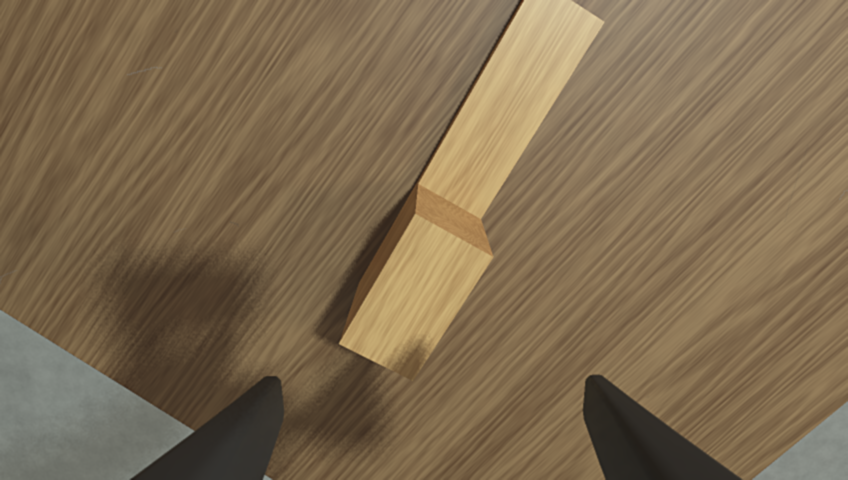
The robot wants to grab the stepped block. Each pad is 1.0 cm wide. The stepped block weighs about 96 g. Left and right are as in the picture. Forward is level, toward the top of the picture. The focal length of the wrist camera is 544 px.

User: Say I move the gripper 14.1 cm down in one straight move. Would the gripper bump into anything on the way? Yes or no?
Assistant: No

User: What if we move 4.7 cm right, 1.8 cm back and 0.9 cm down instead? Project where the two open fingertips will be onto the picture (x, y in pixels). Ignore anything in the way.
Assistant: (502, 442) and (772, 442)

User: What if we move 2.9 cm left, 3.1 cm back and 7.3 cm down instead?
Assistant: (261, 353) and (436, 352)
